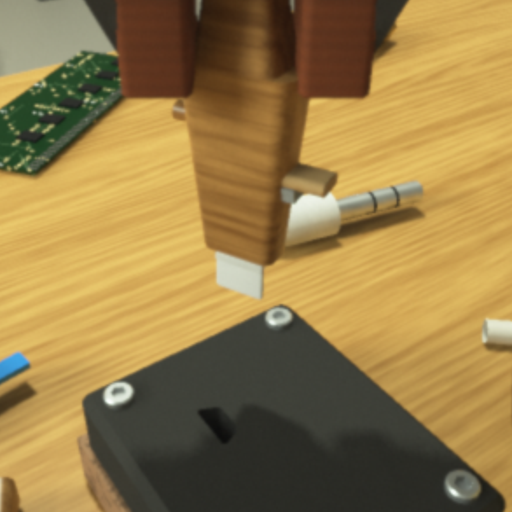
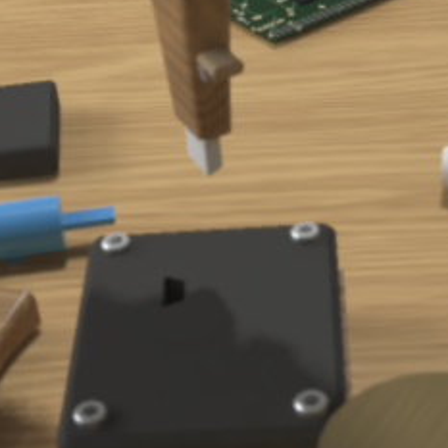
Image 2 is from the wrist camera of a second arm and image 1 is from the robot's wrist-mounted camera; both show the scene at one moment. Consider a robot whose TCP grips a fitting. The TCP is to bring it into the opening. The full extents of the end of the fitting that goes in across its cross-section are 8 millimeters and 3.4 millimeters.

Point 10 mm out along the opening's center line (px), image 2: [167, 243]
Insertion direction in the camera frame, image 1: [0.00, 0.81, 0.58]
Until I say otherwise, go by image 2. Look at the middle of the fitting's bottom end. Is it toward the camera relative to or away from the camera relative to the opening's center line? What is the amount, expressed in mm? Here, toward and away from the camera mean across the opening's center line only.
3 mm away
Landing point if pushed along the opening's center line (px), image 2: [219, 273]
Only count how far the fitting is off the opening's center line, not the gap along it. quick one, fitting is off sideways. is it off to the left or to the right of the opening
to the right
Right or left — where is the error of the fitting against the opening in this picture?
Right
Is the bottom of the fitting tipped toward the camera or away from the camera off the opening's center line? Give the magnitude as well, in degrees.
0°
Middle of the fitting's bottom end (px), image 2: [207, 162]
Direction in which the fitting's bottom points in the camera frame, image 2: [0.08, 0.73, 0.68]
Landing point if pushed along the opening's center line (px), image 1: [243, 385]
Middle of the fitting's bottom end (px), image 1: [243, 286]
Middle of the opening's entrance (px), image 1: [219, 422]
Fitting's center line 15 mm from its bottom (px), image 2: [197, 78]
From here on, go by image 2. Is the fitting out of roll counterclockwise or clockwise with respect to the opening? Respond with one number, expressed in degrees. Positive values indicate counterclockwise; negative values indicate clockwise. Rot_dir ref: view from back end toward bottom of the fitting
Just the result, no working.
26
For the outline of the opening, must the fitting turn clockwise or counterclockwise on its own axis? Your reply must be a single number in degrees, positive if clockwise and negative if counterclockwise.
26
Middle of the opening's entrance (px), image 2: [174, 291]
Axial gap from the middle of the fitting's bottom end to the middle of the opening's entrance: 22 mm
